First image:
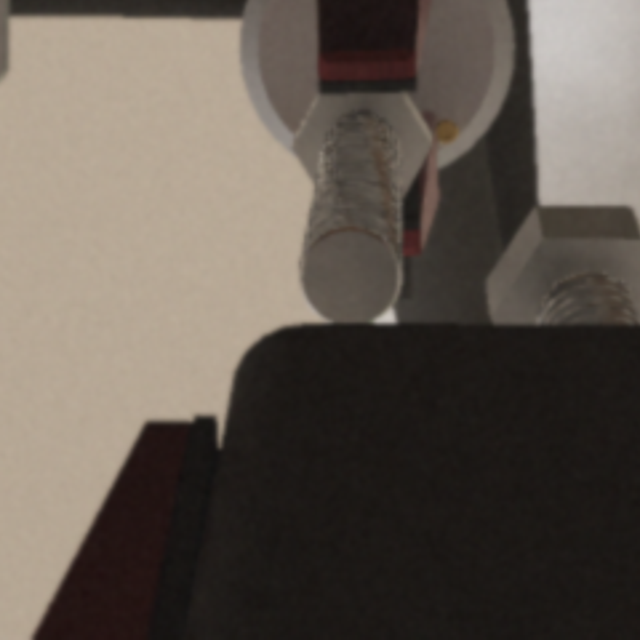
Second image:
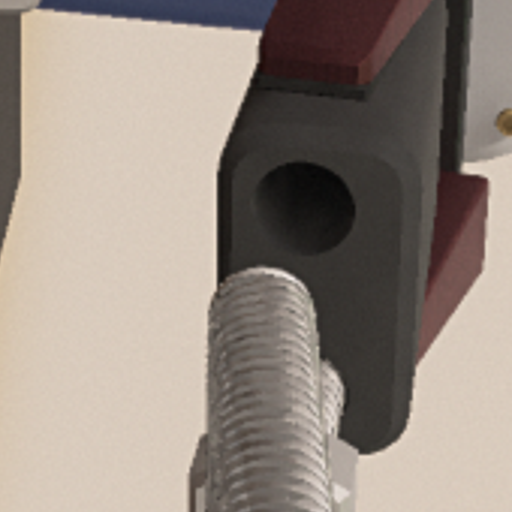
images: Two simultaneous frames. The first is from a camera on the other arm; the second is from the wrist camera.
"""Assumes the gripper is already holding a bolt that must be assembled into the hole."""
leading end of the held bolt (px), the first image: [349, 278]
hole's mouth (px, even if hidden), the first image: [340, 416]
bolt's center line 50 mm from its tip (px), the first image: [359, 171]
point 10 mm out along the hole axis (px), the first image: [343, 363]
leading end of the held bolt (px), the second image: [261, 311]
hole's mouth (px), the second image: [303, 209]
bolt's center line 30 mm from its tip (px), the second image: [268, 467]
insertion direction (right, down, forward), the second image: [0.15, -0.39, 0.91]
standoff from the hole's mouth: 26 mm
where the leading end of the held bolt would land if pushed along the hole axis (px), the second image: [290, 209]
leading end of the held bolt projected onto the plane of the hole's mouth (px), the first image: [342, 402]
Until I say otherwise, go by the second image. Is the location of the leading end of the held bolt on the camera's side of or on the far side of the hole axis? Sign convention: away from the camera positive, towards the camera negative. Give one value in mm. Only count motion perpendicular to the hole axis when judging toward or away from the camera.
1
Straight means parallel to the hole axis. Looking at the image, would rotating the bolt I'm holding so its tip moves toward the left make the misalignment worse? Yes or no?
Yes
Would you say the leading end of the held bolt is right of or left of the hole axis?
left
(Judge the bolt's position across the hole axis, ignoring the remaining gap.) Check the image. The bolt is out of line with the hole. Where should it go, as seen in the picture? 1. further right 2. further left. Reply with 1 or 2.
1
